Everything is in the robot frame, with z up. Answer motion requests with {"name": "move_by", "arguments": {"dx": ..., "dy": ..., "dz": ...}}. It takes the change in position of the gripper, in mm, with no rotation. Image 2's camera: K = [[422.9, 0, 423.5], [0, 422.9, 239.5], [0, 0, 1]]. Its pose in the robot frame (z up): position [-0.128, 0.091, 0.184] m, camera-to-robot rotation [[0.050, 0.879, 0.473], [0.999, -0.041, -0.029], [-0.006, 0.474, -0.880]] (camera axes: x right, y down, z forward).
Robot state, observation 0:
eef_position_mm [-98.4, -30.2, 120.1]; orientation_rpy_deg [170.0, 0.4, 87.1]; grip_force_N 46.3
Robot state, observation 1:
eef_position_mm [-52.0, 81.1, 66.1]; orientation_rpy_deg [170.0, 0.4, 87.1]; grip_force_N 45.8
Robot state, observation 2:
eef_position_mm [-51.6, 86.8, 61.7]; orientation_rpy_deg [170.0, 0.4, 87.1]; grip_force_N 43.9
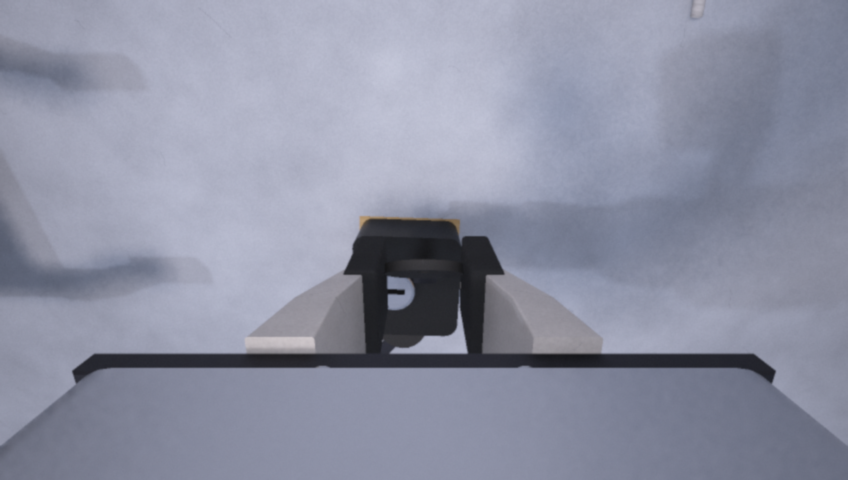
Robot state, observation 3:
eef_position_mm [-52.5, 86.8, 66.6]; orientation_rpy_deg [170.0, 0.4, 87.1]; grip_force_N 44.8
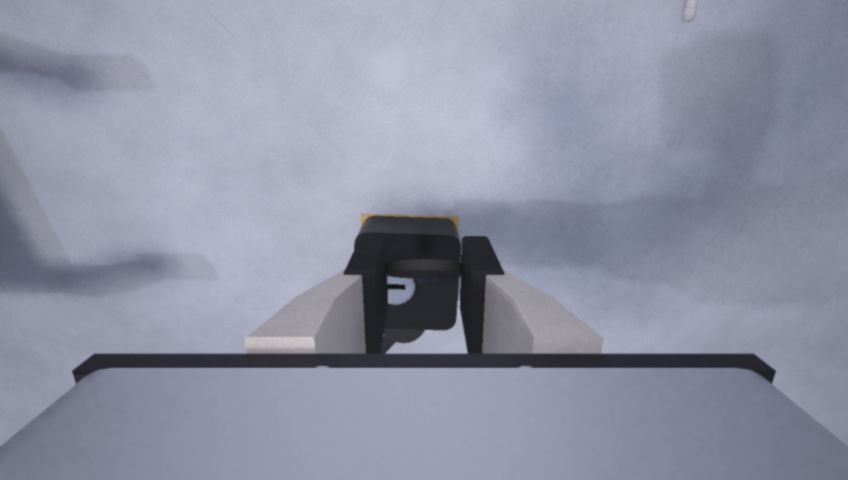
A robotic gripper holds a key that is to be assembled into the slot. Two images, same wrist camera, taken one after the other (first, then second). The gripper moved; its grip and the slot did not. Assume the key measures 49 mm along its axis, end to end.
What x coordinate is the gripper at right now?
-52.5
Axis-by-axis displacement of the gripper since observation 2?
[-0.9, 0.0, 4.9]
